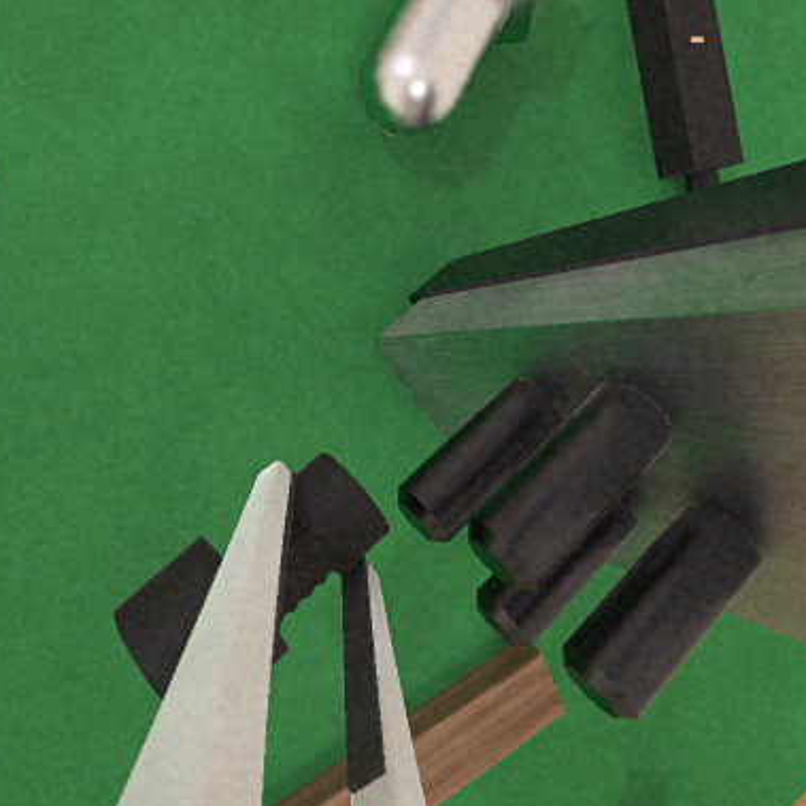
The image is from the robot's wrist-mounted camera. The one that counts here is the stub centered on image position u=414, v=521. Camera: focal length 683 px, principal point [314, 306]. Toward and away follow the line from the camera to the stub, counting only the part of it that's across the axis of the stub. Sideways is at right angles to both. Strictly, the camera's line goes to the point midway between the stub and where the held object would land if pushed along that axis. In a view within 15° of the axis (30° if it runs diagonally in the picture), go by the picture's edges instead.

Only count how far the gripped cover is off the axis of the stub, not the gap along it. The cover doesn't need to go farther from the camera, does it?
Yes, it does.
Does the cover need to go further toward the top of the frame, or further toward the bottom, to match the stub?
Further toward the bottom
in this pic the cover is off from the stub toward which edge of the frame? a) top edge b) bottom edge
a
